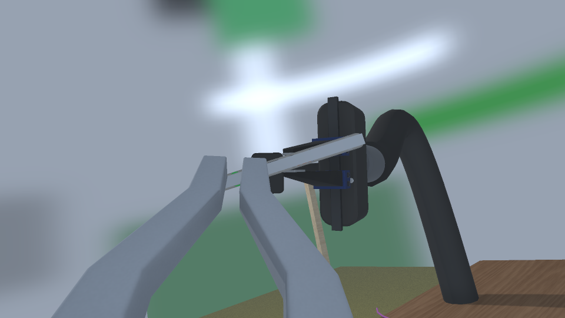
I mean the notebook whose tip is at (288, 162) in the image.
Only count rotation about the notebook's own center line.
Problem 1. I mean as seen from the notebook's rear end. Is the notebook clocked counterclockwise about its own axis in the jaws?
No
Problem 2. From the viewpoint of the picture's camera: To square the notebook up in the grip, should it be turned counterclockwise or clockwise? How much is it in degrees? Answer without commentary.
Clockwise, 16°
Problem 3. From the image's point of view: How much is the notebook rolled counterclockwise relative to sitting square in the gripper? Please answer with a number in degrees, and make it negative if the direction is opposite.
16
